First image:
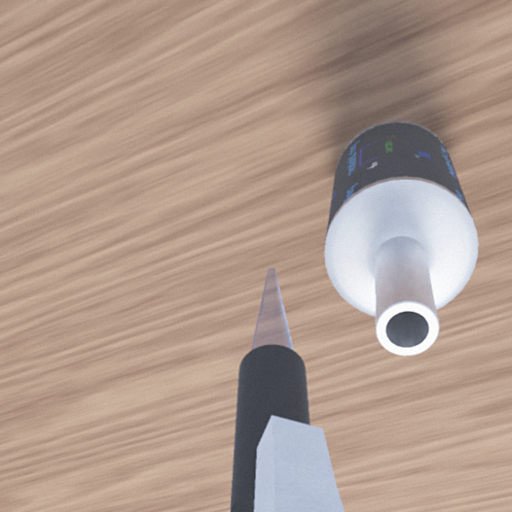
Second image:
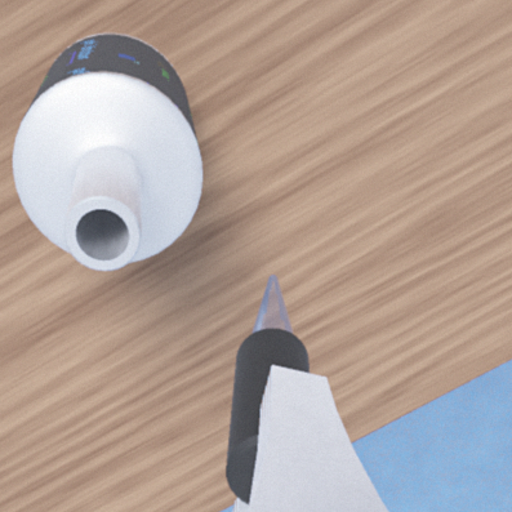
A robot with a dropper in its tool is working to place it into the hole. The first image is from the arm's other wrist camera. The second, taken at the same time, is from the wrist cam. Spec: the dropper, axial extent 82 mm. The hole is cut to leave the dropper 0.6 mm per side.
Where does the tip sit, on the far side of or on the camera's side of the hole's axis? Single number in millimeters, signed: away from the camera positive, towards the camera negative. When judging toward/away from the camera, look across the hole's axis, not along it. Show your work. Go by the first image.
The first image: tip at (271, 271), hole at (407, 329)
The second image: tip at (273, 279), hole at (102, 235)
Let g be the gap along the axis, d the offset away from the first image's camera, and s the offset to the right in the first image
s ≈ -35.5 mm
In the first image it looks -18.2 mm out along the axis: 0.5 g + 0.85 d + 0.18 s = -18.2
In the second image it looks 3.4 mm out along the axis: 0.32 g - 0.91 d + 0.27 s = 3.4
Solving: g = 0.4 mm, d = -14.1 mm
Final answer: -14.1
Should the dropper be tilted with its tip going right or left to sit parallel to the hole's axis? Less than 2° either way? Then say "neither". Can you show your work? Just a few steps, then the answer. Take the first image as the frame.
Tip at (271, 271)
50 mm back along its center line: (272, 392)
If it were straight, that would be at (238, 384)
The difference has a component of 33.3 px right
At about 5.25 px/mm, that's 33.3 / 5.25 = 6.3 mm
Its back end leans asin(6.3 / 50) = 7° that way, so its tip points left
Final answer: right
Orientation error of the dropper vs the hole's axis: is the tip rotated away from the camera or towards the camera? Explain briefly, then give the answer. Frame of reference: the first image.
If it were straight, the dropper would be seen about 26° from end-on
It's seen about 27° from end-on
Its back end leans 27 - 26 = 1° away from the camera, so its tip points towards the camera
Final answer: towards
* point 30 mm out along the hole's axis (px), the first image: (413, 397)
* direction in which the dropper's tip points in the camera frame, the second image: [0.00, -0.53, 0.85]
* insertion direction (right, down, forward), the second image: [-0.13, -0.54, 0.83]
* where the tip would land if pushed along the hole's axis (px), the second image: (273, 278)
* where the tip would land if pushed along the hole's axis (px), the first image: (271, 270)
